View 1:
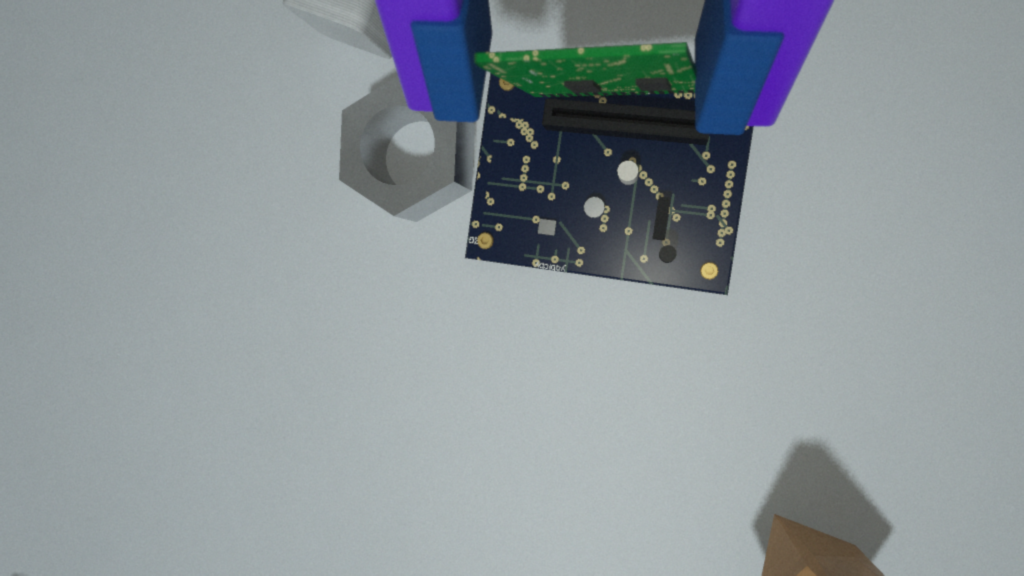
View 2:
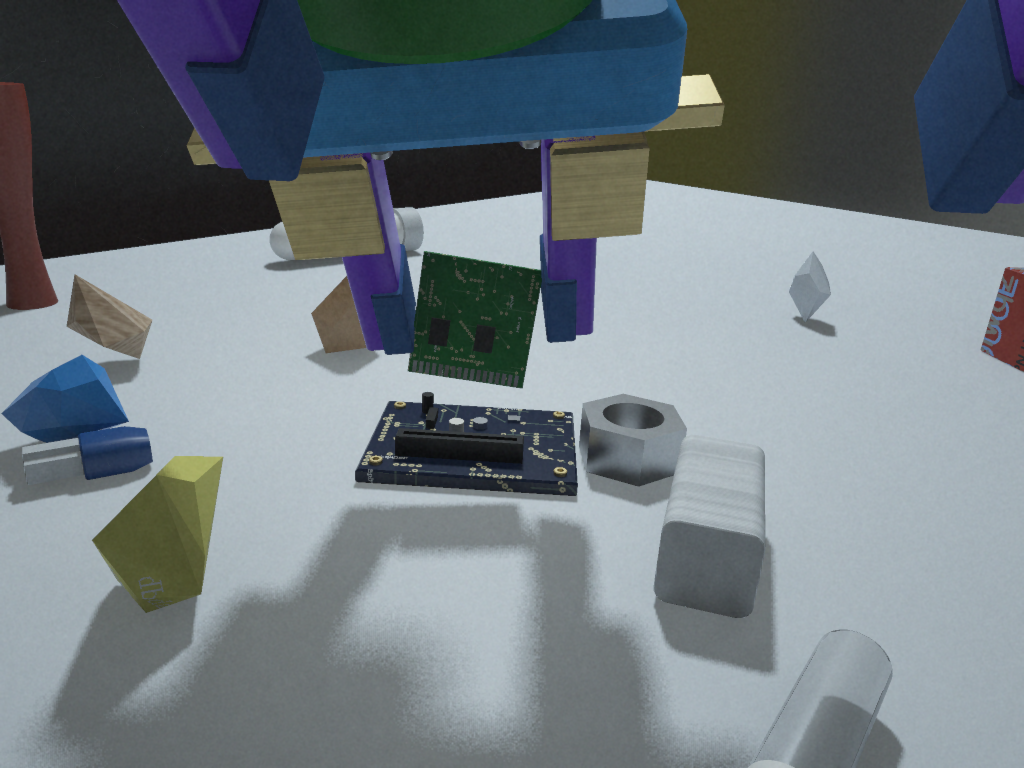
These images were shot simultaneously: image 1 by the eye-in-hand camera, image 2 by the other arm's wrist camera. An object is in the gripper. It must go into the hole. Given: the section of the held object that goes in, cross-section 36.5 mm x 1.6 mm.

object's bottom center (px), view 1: (615, 91)
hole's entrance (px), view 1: (624, 118)
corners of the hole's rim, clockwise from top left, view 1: (552, 107), (701, 120), (700, 129), (551, 115)
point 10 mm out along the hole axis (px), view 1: (623, 107)
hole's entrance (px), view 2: (460, 435)
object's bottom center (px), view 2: (465, 379)
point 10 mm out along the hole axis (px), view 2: (460, 408)
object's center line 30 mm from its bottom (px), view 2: (480, 285)
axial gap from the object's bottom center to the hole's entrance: 20.2 mm
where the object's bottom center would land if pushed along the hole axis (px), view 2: (463, 437)
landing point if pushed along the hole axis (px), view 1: (620, 114)

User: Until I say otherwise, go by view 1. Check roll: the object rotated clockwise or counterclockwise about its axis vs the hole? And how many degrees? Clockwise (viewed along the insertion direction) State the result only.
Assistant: counterclockwise, 5°

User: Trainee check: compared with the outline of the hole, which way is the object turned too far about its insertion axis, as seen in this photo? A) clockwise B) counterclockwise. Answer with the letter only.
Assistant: B

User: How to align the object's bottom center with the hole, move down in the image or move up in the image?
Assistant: down

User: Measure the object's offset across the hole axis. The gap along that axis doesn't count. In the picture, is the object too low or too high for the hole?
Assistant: It's too high in the picture.

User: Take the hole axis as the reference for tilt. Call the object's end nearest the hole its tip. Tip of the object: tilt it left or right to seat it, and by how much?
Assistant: Left by 8°

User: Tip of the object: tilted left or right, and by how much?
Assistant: Right by 8°

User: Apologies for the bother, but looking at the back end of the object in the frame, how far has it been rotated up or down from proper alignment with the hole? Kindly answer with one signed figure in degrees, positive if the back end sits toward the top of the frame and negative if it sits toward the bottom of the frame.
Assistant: -6°

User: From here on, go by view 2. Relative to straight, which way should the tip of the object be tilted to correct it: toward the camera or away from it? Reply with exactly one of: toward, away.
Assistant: away

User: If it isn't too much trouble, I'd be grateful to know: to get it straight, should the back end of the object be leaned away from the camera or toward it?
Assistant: Toward
